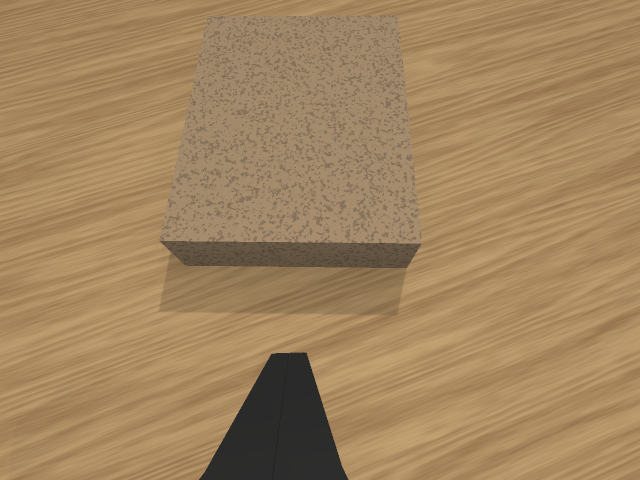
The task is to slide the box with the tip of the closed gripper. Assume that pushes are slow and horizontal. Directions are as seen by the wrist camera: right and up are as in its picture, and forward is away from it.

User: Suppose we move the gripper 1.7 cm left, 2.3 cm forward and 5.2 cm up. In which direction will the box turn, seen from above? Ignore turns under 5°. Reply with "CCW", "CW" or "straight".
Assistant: CW

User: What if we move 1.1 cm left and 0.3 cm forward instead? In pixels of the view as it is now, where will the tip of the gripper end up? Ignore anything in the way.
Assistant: (261, 357)

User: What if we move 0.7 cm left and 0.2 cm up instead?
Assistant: (269, 354)

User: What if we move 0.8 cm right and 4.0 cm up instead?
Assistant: (311, 252)
